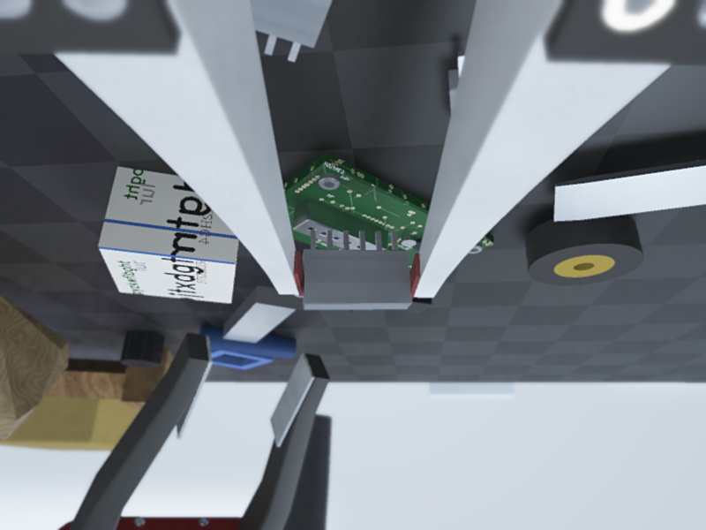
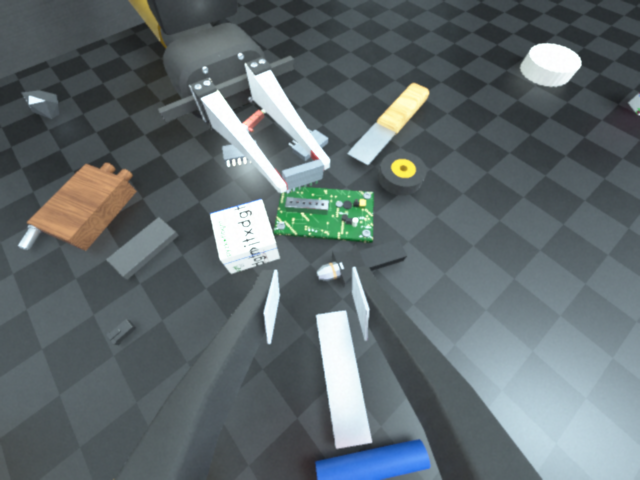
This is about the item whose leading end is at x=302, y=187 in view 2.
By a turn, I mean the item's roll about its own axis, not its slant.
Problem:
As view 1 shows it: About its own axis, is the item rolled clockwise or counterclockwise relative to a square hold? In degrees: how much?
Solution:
Clockwise, 9°
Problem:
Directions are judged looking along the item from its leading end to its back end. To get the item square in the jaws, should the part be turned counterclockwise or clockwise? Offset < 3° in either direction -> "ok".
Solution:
Clockwise
